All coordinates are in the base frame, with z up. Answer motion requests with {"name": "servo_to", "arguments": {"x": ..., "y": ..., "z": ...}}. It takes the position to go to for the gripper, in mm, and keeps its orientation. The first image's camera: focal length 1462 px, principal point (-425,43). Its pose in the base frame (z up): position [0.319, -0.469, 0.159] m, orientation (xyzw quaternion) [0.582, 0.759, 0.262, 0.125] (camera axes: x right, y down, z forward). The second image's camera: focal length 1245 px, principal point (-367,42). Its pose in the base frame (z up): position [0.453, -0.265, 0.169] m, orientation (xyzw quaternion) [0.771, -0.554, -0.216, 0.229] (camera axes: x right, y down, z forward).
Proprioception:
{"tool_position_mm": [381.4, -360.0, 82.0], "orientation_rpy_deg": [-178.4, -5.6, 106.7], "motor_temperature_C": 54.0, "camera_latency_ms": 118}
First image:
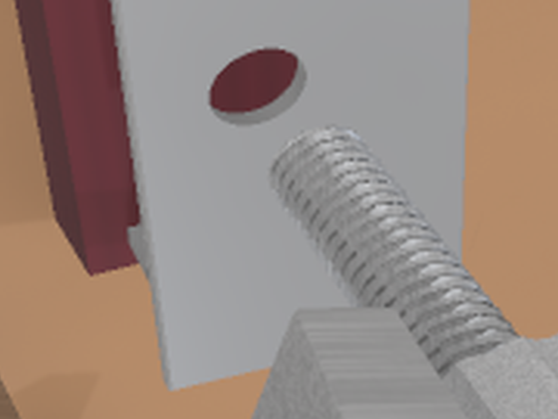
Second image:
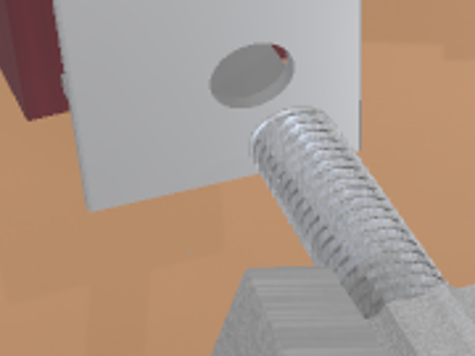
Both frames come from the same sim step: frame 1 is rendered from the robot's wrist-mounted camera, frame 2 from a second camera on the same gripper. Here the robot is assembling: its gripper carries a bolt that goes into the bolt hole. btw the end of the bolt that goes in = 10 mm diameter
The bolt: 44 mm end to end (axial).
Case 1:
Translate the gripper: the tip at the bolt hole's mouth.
{"name": "servo_to", "arguments": {"x": 380.8, "y": -359.8, "z": 69.6}}

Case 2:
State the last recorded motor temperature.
54.0 C

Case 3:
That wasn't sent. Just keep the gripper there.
{"name": "servo_to", "arguments": {"x": 381.4, "y": -360.0, "z": 82.0}}
